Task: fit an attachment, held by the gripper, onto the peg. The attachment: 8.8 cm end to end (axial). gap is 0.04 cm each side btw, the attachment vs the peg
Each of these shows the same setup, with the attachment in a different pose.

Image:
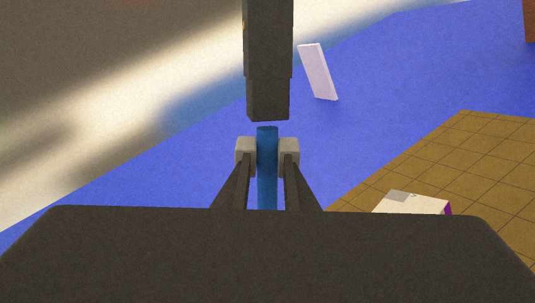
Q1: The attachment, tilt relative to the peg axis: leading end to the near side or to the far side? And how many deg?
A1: 0 degrees
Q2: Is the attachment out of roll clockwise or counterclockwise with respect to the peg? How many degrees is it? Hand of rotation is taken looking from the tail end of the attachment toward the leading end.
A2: 0 degrees
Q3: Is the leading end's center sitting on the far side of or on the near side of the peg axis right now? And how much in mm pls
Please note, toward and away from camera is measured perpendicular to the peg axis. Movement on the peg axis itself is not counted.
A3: 0.0 mm
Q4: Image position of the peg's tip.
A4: (267, 127)
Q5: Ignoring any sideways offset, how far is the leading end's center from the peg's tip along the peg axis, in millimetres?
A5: 4.8 mm

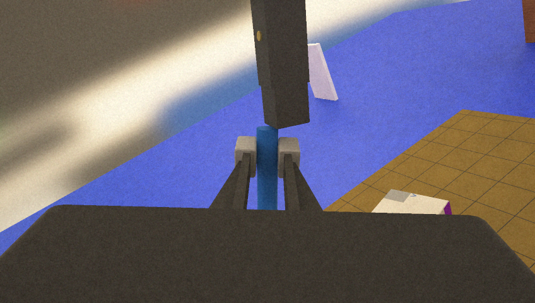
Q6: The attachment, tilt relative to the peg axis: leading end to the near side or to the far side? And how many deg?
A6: 0 degrees
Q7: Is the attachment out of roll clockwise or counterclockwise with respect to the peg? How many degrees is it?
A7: Counterclockwise, 11 degrees
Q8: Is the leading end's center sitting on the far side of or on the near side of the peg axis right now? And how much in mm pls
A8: Far side, 2.5 mm
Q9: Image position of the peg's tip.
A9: (267, 127)
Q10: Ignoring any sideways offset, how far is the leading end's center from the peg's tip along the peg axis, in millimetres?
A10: 1.7 mm
